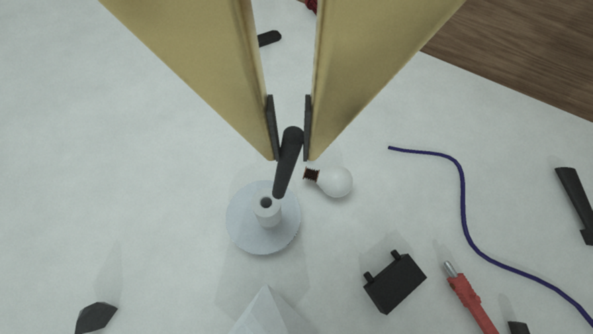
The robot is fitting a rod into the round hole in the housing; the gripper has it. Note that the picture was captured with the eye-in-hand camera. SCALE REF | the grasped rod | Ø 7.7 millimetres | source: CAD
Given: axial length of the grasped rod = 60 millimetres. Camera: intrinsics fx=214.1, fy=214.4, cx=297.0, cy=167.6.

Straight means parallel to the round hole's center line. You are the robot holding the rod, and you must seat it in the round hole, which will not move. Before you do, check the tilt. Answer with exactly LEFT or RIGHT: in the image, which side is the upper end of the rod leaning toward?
RIGHT
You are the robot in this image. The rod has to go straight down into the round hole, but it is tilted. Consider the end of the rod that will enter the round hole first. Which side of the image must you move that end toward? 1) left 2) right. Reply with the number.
2
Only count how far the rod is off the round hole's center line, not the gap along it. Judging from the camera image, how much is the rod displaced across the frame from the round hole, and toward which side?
8.4 mm toward the right
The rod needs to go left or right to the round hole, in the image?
Left
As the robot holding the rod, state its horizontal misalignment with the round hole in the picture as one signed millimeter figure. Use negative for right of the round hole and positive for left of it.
-8.4 mm
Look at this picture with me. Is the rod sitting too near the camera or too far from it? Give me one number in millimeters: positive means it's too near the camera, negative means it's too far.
+2.0 mm
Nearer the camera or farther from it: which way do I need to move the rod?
Farther from it.
